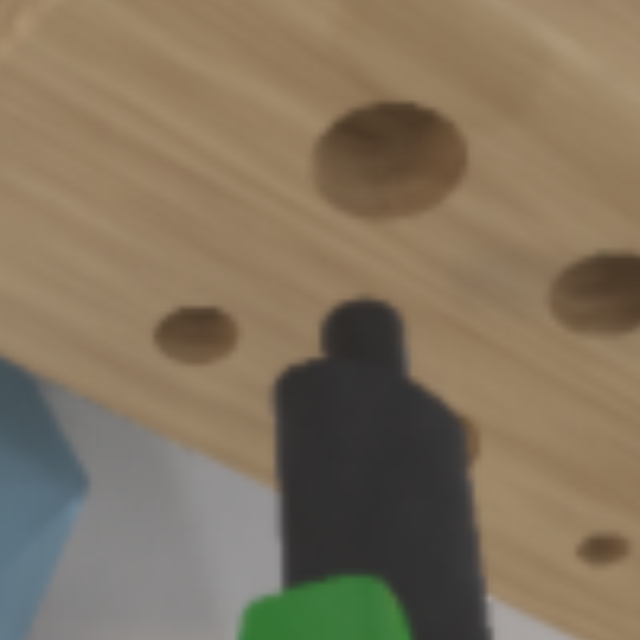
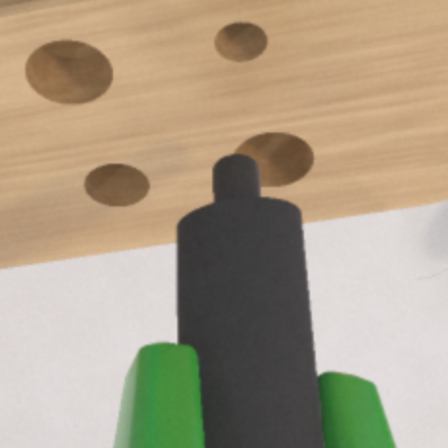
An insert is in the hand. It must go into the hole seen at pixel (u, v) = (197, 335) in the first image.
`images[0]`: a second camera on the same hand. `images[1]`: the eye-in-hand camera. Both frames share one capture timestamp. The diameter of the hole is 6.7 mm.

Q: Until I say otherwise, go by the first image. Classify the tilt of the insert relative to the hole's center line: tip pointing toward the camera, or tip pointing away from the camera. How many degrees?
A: away, 1°
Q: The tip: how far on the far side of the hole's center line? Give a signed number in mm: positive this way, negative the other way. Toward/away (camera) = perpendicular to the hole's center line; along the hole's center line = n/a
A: -8.2
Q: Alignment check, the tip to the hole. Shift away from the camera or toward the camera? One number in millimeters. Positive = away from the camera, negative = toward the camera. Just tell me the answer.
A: 8.2
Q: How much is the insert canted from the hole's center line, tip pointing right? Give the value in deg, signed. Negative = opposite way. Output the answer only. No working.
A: 0
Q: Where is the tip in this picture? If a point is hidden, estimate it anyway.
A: (362, 327)
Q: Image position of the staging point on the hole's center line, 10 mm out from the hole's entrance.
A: (199, 432)
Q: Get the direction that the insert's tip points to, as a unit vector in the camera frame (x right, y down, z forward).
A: [-0.02, -0.73, 0.68]
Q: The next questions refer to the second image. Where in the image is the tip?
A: (235, 169)
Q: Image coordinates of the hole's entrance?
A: (240, 42)
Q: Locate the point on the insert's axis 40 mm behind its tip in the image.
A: (249, 441)
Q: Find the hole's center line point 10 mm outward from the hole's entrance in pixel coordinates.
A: (243, 98)
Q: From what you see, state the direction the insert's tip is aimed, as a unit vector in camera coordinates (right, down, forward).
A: [0.00, -0.76, 0.65]
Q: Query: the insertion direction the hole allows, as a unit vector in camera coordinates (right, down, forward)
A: [0.01, -0.76, 0.65]
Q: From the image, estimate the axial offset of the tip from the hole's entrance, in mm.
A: 8.0 mm
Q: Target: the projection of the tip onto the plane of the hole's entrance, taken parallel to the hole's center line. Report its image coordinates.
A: (234, 125)
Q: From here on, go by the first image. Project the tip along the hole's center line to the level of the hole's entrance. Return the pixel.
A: (355, 250)
